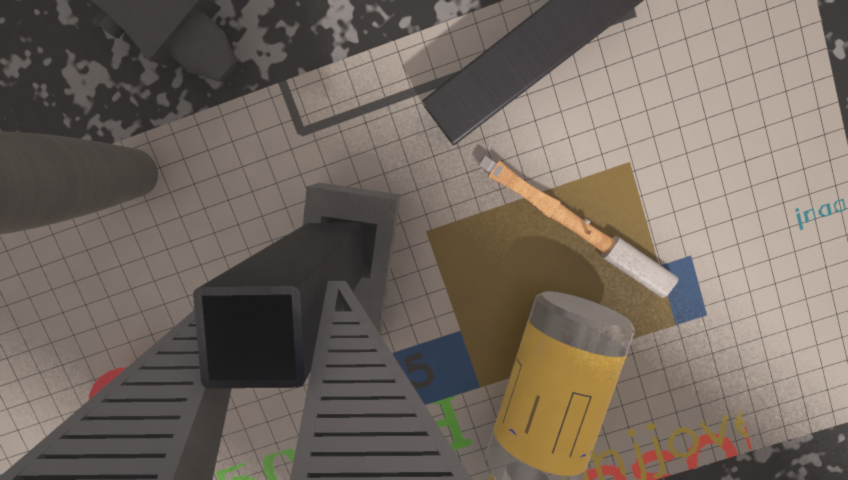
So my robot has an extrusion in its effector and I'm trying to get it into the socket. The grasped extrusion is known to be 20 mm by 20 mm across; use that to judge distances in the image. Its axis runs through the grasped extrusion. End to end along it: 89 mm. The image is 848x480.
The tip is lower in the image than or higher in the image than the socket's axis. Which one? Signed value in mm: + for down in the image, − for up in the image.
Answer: -0.5

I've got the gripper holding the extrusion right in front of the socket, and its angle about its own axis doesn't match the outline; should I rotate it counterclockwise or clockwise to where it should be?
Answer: Rotate it 9° clockwise.

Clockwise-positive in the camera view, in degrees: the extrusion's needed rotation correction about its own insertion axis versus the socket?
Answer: 9°

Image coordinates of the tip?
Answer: (333,250)

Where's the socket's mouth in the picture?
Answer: (345,247)

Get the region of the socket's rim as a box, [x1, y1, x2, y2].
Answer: [314, 215, 377, 278]

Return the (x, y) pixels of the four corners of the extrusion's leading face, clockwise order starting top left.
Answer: (303,223), (360,222), (362,278), (306,278)

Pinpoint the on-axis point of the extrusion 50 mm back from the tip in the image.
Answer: (299,286)

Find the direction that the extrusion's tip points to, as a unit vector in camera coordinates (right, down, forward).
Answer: [0.01, -0.17, 0.99]

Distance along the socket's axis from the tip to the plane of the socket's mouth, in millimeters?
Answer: Unclear when looking along the axis: probably 0 to 20 mm. A look from the side would help.

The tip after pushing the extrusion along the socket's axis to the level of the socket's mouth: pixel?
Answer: (338,246)

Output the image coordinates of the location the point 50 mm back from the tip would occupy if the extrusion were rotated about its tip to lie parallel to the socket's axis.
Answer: (299,286)
